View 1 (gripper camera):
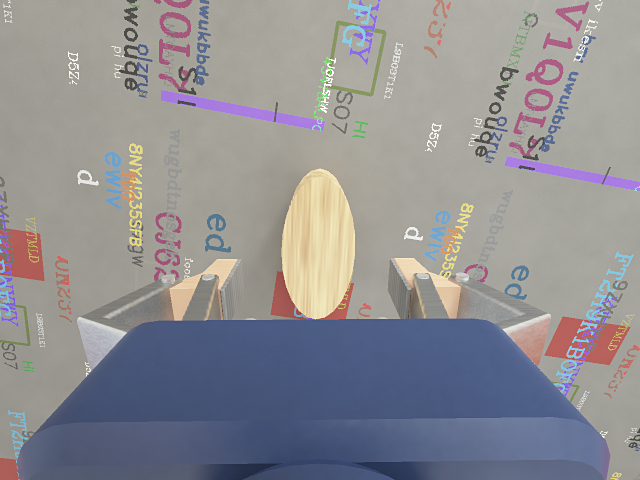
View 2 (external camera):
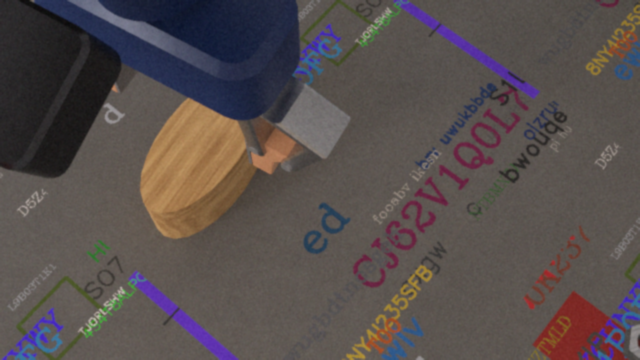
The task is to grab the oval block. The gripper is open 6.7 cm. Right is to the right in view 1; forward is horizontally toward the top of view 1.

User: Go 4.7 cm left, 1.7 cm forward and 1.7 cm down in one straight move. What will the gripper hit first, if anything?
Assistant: Nothing
